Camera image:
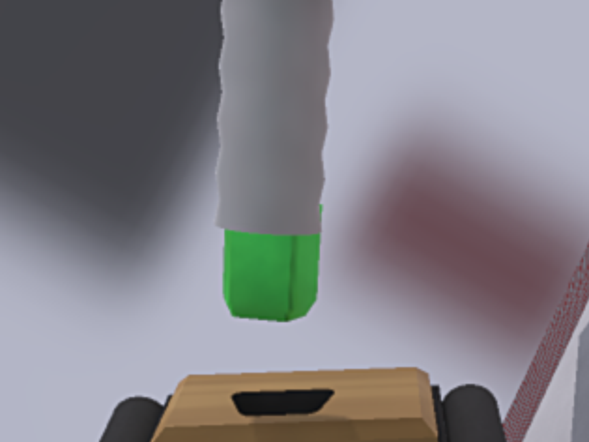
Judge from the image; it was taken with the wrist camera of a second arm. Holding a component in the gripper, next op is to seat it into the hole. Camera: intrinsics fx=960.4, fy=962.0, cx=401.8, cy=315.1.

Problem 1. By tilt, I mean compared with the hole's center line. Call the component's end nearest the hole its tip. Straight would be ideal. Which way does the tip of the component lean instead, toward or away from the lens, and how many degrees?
Toward the lens, 6°
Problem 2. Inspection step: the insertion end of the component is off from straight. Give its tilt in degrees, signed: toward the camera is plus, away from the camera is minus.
6°
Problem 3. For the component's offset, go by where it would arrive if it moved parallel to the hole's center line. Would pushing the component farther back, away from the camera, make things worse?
Yes
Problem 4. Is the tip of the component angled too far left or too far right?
Too far left
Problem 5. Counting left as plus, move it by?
-1.3 mm
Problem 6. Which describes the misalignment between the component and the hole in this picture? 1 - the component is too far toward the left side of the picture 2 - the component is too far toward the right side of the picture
1
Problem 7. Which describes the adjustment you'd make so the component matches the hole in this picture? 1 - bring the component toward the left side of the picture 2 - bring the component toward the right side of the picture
2
